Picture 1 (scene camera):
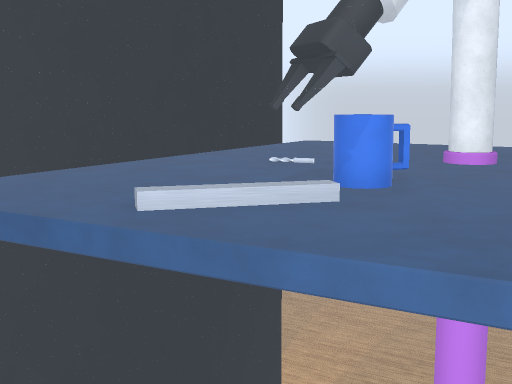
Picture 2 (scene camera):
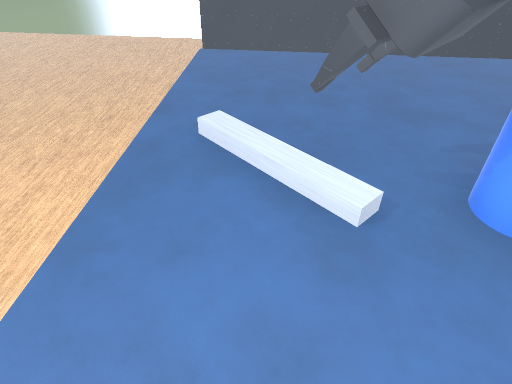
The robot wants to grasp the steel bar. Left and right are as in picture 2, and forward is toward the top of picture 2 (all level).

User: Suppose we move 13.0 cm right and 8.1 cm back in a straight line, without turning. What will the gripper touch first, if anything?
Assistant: Nothing
